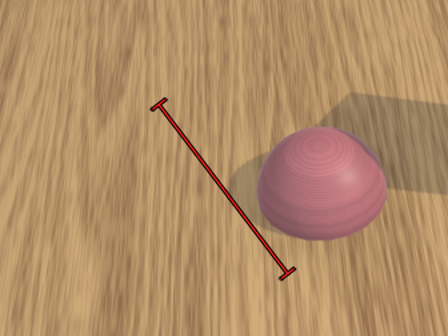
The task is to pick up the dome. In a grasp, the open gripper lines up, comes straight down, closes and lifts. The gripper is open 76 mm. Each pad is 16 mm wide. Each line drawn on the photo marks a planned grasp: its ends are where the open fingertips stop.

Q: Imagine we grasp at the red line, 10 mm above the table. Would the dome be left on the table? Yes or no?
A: Yes
